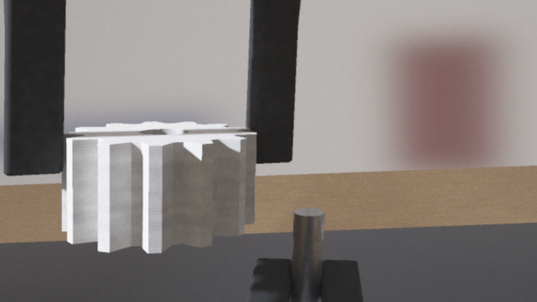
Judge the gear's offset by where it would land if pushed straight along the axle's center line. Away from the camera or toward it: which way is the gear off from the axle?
toward

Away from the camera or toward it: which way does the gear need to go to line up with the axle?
away

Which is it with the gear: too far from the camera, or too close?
Too close to the camera, 14.9 mm.

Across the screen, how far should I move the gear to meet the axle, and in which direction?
30.9 mm to the right

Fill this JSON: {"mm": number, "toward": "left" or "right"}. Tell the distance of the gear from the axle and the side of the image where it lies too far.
{"mm": 30.9, "toward": "left"}
